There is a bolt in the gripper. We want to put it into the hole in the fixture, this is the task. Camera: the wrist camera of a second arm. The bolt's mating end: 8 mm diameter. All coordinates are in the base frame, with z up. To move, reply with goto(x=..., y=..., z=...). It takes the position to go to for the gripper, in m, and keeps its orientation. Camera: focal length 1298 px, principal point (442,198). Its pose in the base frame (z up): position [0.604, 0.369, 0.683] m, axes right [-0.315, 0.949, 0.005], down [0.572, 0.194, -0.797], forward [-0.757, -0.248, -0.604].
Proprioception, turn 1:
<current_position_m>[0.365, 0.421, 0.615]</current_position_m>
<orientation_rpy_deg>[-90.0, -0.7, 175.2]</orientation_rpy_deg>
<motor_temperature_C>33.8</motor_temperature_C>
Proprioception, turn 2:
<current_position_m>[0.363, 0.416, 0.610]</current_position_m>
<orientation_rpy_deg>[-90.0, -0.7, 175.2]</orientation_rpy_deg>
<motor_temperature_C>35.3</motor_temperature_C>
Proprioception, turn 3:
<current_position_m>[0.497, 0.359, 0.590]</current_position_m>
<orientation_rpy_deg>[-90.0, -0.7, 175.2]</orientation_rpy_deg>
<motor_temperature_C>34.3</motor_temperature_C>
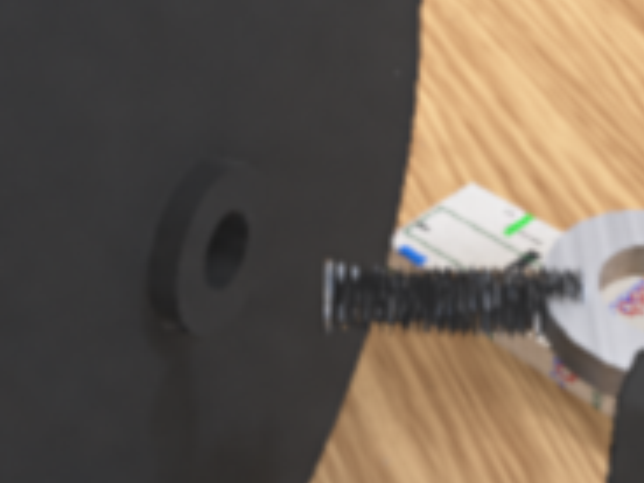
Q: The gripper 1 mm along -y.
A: goto(x=0.497, y=0.358, z=0.590)
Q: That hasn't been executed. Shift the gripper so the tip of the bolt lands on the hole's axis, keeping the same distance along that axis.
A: goto(x=0.497, y=0.359, z=0.592)
